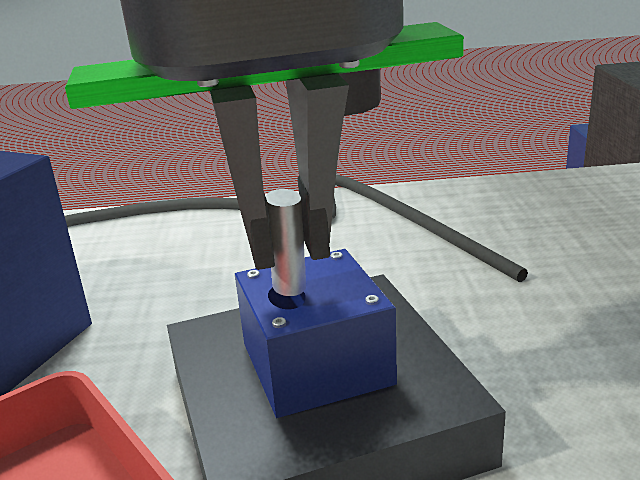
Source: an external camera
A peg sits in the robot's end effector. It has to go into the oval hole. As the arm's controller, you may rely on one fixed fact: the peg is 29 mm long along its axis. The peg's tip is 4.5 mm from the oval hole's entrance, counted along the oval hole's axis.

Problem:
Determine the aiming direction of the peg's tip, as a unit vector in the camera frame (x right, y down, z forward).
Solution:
[0.04, 0.91, 0.40]
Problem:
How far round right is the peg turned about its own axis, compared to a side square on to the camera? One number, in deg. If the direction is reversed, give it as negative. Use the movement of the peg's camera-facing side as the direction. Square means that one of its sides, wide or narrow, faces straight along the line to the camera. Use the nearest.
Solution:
8
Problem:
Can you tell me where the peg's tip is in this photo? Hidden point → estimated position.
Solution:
(289, 284)
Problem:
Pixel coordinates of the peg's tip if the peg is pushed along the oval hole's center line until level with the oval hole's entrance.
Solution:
(290, 296)
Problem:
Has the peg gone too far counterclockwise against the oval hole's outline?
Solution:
No
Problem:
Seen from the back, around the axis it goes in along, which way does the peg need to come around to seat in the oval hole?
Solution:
Counterclockwise
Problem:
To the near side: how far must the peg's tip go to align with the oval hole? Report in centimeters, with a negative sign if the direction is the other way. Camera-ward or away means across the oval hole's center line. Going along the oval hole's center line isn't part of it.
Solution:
-0.08
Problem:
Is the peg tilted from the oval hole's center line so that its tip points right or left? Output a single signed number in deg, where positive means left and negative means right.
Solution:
1
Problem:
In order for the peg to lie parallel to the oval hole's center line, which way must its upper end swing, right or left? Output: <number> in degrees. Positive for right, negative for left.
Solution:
-1
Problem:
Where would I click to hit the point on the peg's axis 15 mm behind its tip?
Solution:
(286, 241)
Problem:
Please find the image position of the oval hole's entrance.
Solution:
(286, 296)
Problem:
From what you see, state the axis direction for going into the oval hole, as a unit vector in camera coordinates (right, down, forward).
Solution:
[0.06, 0.89, 0.45]
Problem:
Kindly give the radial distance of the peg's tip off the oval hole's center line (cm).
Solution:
0.14
